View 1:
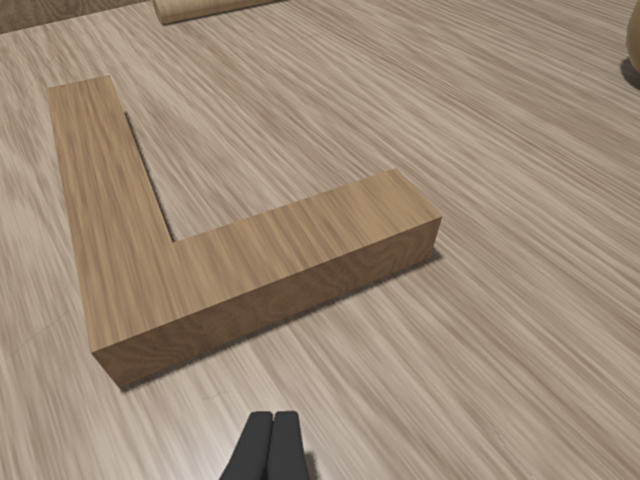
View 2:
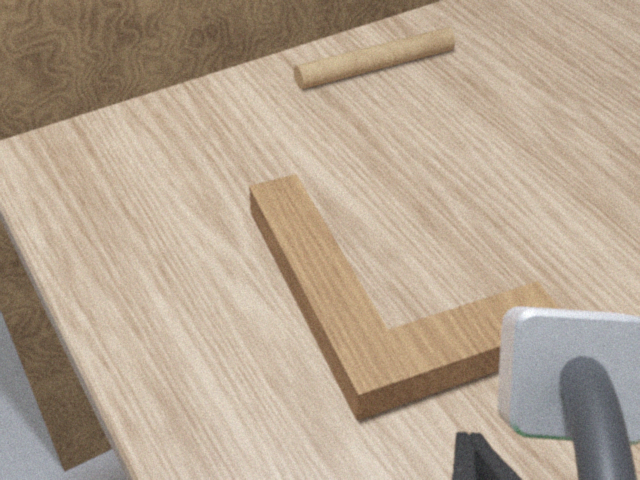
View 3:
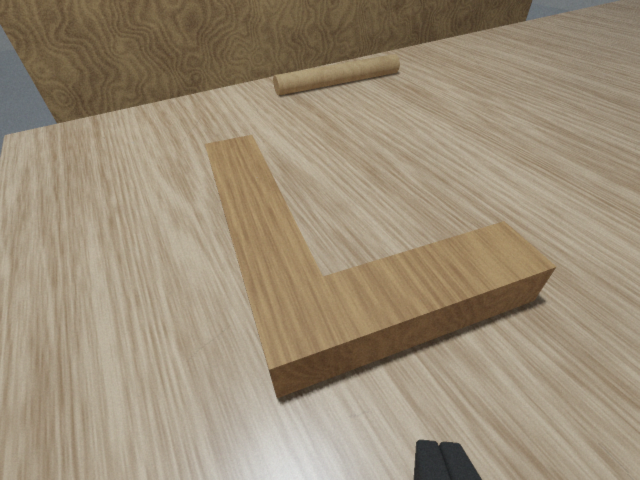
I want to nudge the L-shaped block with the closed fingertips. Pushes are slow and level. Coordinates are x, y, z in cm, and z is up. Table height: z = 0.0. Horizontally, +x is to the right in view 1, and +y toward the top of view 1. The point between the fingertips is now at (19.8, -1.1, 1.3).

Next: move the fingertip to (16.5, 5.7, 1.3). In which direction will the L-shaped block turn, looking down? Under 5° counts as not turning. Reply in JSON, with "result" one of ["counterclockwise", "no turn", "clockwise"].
{"result": "no turn"}

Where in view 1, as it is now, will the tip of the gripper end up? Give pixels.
(192, 241)

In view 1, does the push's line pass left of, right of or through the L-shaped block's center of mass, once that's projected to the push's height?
Through it
